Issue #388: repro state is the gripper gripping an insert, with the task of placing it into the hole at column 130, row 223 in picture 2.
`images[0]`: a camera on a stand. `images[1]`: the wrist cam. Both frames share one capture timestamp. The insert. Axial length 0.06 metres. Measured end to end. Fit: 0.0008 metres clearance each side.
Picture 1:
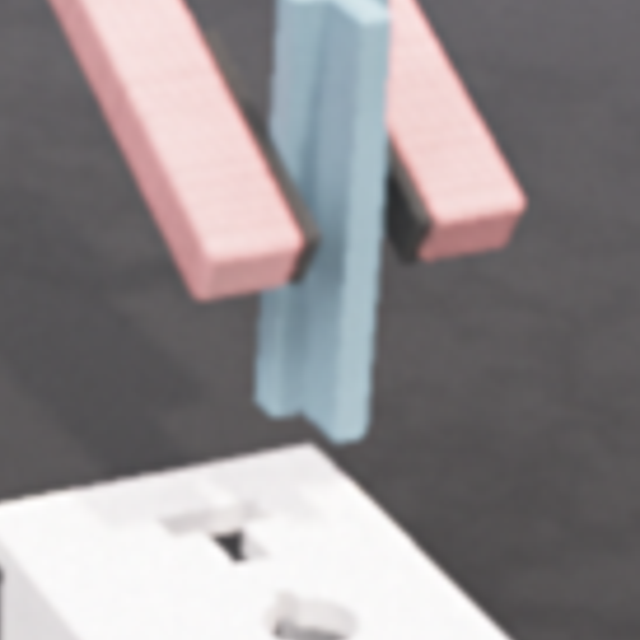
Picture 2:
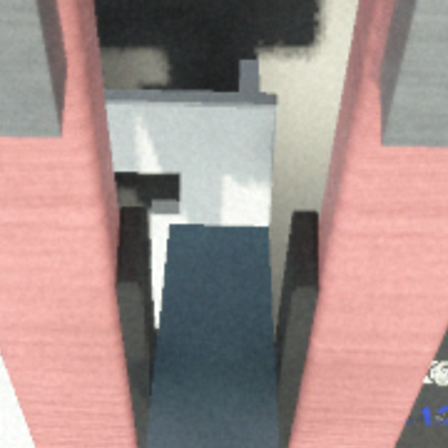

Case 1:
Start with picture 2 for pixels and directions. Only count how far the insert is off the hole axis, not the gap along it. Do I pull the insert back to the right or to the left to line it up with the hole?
left
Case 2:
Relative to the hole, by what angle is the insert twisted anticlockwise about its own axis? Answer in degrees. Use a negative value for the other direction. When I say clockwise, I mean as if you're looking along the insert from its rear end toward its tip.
0.0
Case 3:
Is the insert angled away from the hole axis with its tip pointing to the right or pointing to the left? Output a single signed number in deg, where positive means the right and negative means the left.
0.0
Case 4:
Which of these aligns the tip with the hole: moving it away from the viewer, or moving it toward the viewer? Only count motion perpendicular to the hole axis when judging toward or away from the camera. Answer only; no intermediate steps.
Away
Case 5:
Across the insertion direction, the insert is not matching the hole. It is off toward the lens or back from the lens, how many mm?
Toward the lens, 1.9 mm.
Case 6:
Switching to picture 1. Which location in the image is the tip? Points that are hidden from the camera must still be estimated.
(324, 419)
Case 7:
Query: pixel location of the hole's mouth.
(229, 533)
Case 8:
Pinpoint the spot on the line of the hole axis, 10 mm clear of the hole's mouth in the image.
(232, 467)
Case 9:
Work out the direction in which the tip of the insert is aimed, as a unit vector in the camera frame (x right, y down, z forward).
[-0.03, 0.89, 0.46]
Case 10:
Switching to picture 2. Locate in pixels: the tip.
(217, 268)
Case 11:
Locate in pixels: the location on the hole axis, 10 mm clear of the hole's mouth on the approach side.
(125, 255)
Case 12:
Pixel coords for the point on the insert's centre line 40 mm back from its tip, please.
(212, 445)
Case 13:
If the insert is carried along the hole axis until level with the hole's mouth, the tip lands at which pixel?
(218, 221)
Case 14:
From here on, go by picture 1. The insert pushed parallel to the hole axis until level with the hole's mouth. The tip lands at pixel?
(318, 512)
